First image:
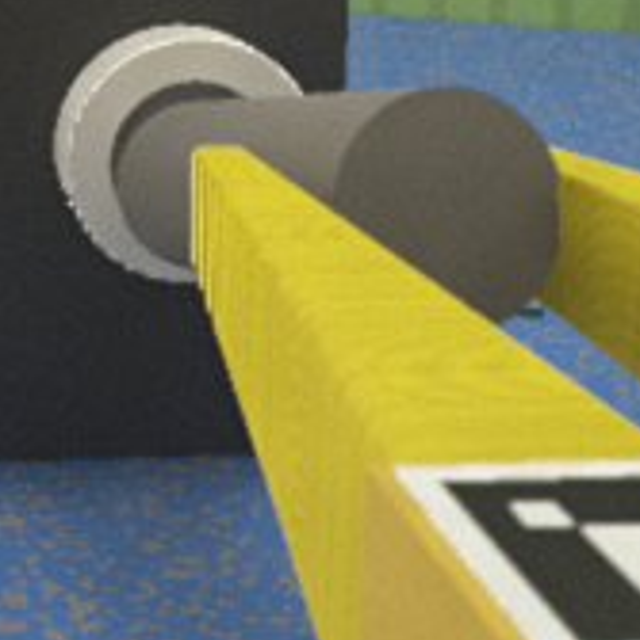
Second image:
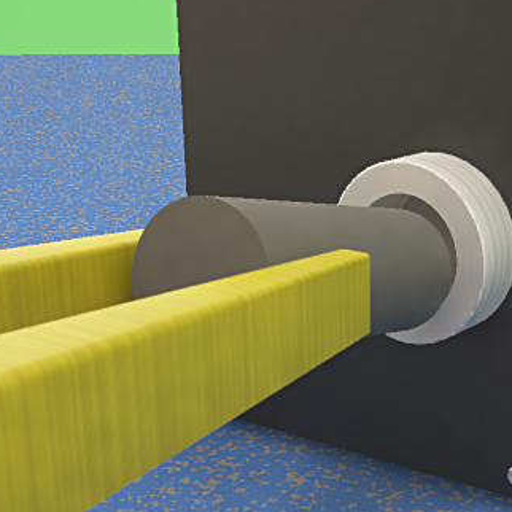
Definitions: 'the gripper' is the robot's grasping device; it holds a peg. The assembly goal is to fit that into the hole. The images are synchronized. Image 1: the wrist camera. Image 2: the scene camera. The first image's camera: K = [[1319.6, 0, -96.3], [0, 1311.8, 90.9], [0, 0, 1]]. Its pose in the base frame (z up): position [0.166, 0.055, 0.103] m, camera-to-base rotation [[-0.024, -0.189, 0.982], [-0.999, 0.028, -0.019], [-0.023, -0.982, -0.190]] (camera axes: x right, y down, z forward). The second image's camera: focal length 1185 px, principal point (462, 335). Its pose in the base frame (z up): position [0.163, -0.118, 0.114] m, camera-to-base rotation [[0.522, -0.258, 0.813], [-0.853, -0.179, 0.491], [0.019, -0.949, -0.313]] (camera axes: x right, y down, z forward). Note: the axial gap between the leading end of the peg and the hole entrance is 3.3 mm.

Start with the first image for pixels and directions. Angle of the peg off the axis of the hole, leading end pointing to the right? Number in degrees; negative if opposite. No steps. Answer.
-8
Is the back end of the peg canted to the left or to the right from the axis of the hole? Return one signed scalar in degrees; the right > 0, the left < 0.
8
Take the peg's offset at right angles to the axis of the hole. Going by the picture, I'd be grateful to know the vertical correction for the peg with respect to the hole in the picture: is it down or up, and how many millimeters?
Up, 3 mm
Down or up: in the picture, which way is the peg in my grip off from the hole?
down
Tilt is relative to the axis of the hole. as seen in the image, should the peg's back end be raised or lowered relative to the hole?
it should be lowered.
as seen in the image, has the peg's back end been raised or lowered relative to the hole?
it's been raised.
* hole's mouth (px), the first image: (192, 162)
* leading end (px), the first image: (197, 185)
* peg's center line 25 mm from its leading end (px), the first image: (270, 192)
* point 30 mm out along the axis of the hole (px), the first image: (248, 220)
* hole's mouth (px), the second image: (404, 254)
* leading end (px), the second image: (395, 270)
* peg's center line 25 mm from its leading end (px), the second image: (332, 272)
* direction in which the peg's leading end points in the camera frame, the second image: [0.39, -0.07, 0.92]
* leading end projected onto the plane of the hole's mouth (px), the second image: (404, 266)
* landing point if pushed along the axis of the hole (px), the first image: (192, 179)
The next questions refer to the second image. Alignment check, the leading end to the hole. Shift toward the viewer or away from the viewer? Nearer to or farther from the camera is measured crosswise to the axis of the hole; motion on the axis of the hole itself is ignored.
toward
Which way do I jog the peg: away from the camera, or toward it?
toward
